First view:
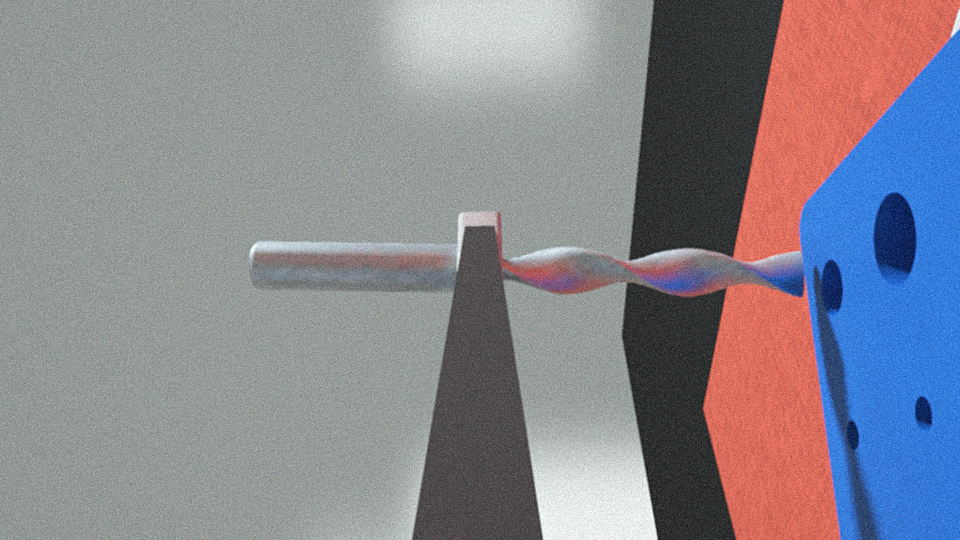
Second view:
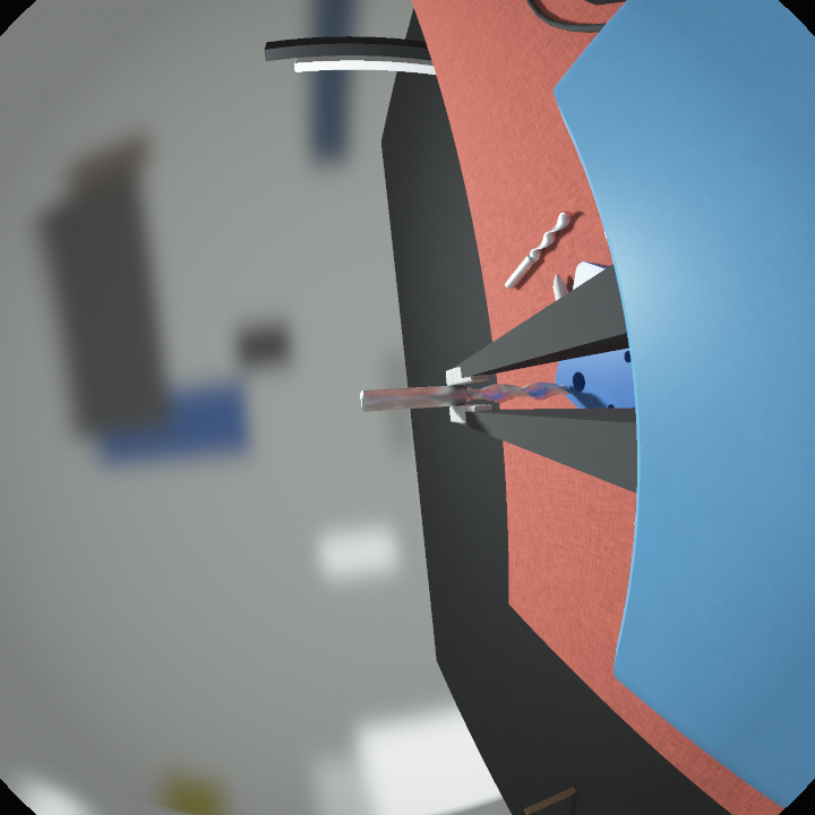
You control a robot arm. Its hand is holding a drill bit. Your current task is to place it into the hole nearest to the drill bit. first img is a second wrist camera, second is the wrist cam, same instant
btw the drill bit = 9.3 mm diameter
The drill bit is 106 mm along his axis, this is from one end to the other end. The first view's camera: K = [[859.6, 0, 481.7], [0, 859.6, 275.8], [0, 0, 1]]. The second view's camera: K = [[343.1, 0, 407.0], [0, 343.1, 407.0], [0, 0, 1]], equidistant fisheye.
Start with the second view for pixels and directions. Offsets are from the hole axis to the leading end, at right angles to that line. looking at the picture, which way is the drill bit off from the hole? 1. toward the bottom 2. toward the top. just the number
1

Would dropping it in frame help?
No

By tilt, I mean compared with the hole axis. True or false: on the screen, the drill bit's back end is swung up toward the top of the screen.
True

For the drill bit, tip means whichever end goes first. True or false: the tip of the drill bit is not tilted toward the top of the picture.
True

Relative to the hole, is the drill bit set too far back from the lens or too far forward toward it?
Too far back from the lens, 8.0 mm.

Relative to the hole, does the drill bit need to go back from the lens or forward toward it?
Forward toward the lens, 8.0 mm.

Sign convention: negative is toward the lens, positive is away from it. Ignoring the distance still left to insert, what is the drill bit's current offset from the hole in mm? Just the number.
8.0
